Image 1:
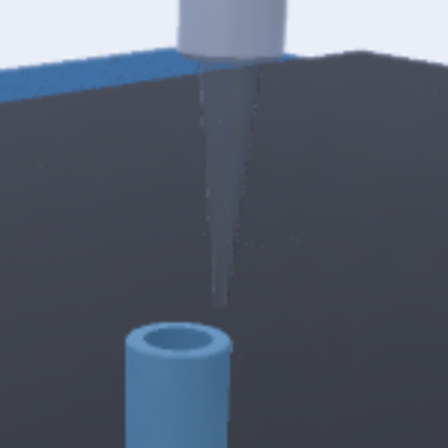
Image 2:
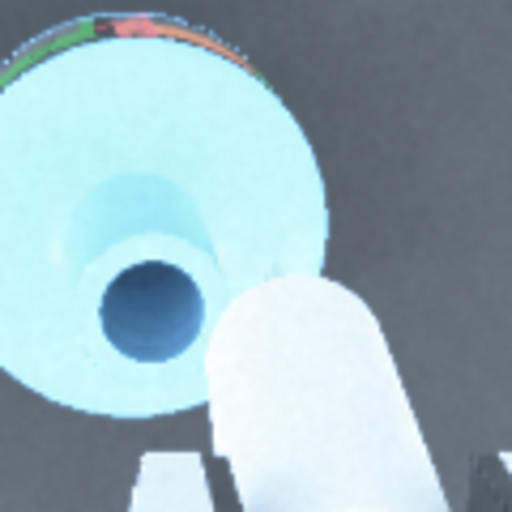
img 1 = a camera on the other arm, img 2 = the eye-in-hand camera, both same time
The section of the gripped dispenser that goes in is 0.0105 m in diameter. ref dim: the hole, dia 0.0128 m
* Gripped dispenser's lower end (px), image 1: (219, 306)
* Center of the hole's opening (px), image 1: (178, 338)
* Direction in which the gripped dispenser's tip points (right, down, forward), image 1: [-0.02, 0.90, 0.43]
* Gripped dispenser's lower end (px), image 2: (275, 272)
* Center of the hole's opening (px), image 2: (152, 312)
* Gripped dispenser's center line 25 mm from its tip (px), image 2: (286, 322)
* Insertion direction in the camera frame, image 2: [0.04, -0.30, 0.95]
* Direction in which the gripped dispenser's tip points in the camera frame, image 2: [0.09, -0.29, 0.95]
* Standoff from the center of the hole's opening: 10.6 mm
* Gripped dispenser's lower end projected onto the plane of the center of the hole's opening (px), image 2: (266, 252)
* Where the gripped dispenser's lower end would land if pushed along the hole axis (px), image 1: (217, 365)
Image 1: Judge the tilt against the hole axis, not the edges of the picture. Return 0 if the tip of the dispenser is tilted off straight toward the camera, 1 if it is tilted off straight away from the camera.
0
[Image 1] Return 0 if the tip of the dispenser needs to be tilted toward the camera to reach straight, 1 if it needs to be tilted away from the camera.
1
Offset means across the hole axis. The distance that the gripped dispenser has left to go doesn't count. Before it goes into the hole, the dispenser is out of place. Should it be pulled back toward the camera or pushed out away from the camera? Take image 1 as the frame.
Pushed out
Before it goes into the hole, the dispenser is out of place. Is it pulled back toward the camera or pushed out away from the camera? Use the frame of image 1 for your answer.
Pulled back
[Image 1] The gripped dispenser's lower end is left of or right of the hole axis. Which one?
Right
